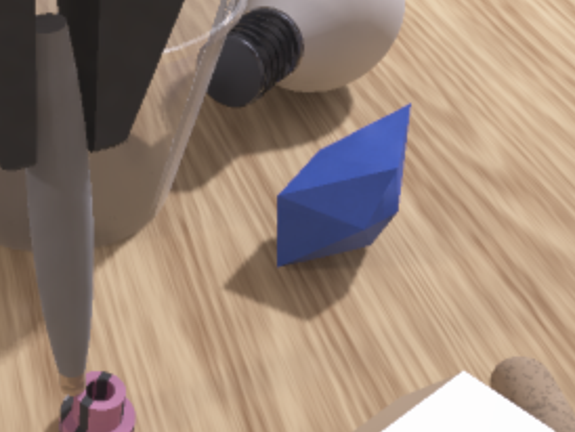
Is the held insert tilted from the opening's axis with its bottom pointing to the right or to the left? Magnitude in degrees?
5° right
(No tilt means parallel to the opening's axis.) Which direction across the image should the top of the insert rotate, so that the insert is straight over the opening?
Right
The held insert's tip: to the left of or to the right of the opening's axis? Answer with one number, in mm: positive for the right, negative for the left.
-4.2
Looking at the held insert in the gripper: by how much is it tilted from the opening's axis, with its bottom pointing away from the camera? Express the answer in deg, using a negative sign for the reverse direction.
4
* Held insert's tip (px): (72, 385)
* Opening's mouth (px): (99, 389)
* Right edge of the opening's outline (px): (114, 391)
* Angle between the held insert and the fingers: 13°
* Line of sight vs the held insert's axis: 38°
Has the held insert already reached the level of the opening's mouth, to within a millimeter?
Yes
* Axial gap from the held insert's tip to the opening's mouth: 0.4 mm
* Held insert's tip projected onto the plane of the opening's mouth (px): (72, 387)
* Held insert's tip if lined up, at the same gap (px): (100, 388)
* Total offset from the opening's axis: 4.2 mm
